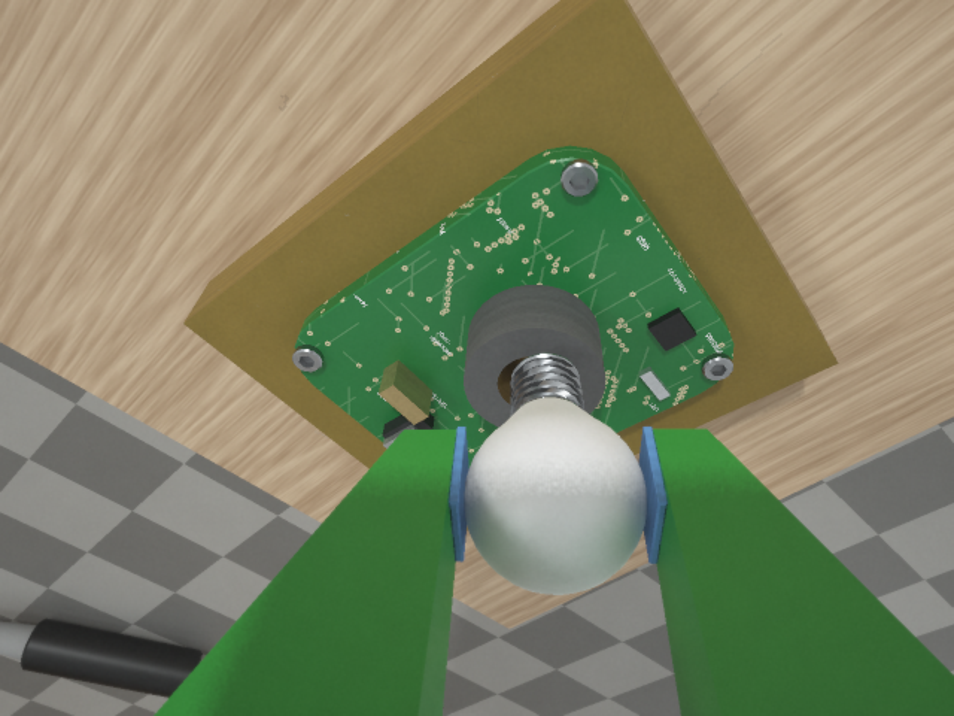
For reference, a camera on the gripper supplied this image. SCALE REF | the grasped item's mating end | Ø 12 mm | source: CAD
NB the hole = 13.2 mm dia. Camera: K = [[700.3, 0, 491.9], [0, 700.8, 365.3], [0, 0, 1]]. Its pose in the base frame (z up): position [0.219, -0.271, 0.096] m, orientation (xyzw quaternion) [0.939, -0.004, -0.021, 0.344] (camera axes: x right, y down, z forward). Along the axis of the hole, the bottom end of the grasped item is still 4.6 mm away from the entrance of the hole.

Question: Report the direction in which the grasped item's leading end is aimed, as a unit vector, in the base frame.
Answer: [-0.03, -0.06, -1.00]
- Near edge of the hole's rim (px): (533, 356)
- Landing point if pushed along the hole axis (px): (544, 362)
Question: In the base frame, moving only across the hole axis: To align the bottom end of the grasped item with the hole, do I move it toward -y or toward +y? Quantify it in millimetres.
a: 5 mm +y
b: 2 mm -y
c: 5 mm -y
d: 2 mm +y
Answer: c
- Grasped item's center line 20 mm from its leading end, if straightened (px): (547, 469)
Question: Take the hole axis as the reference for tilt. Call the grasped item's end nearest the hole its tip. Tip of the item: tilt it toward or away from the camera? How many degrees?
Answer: Toward, 3°
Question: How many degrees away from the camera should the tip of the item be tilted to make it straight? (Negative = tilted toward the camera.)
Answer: -3°
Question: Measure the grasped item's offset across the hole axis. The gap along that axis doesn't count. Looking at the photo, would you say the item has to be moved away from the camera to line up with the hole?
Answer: Yes
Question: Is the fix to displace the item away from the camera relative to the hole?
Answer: Yes
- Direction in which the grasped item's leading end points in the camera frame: [0.01, -0.60, 0.80]
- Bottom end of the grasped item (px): (544, 379)
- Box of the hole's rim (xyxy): [497, 356, 571, 411]
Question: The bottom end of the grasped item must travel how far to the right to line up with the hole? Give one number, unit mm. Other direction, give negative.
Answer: -2
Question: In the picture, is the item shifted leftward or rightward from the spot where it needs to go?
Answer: It's shifted rightward.
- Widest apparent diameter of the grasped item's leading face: 68 px
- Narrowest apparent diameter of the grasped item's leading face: 53 px
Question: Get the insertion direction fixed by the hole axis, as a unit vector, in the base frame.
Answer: [0.00, 0.00, -1.00]
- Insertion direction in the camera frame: [0.04, -0.65, 0.76]
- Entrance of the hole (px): (534, 384)
